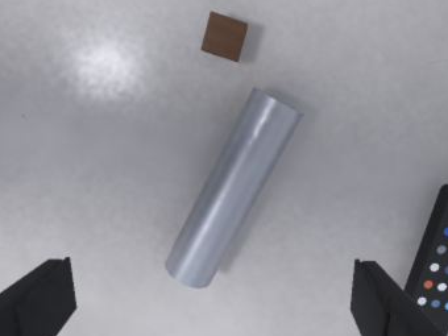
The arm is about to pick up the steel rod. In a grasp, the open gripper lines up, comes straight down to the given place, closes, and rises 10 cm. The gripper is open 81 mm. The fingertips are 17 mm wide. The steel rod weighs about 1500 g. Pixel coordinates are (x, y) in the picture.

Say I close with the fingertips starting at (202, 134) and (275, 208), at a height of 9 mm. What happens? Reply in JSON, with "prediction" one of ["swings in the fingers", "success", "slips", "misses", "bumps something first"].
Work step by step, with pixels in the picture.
Way in: clear.
The fingers overlap it by 31 mm from their tips.
Width at the pads: 47 mm
Once gripped, the pads press on it about 20° from head-on.
Weight: about 1500 g
Center of mass: (230, 191), 14 mm horizontally from the middle of where it's gripped
That's more twist than the pads can resist.
Answer: {"prediction": "swings in the fingers"}
